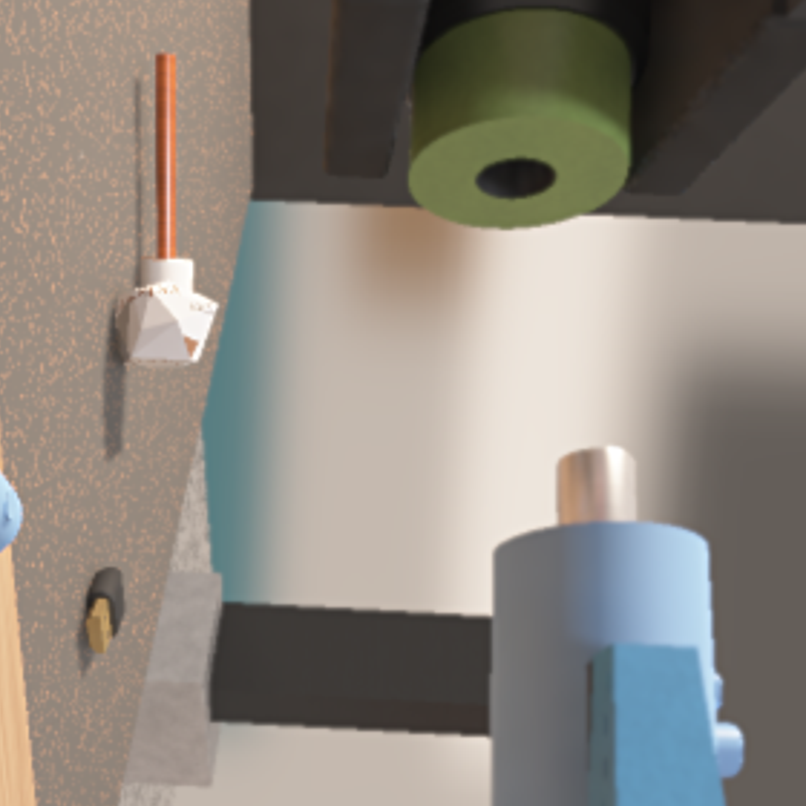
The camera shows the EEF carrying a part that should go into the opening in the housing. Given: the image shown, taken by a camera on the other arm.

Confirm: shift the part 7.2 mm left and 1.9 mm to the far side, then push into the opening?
Not yet. Tilt the part's back end 2° left and 8° to the far side, pivoting on its tip. Then make that move, and slide it straight in.
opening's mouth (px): (515, 179)
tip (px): (594, 461)
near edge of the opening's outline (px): (514, 157)
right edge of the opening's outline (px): (557, 176)
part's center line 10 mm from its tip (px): (597, 579)
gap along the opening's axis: 25.8 mm
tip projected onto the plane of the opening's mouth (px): (601, 161)
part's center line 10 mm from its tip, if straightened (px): (591, 582)
